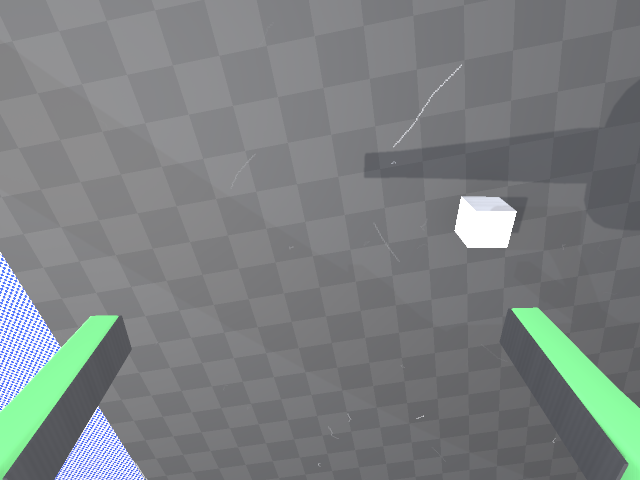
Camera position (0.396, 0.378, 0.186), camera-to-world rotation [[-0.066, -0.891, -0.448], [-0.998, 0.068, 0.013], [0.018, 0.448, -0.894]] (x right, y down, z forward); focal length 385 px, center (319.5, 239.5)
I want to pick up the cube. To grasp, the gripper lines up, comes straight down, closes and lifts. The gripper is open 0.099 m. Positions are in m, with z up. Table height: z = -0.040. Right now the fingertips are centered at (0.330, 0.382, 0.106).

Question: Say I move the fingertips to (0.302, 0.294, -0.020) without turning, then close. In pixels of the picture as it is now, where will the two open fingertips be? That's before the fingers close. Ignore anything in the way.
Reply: (383, 216) and (551, 213)

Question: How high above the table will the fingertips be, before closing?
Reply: 0.020 m

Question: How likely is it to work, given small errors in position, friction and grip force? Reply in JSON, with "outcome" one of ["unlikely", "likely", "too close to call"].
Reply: {"outcome": "likely"}

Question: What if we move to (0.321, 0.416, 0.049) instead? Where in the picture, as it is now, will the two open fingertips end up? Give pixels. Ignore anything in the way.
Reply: (108, 261) and (353, 257)

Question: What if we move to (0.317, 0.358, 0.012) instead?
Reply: (264, 223) and (464, 220)

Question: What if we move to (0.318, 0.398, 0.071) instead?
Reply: (133, 296) and (409, 291)
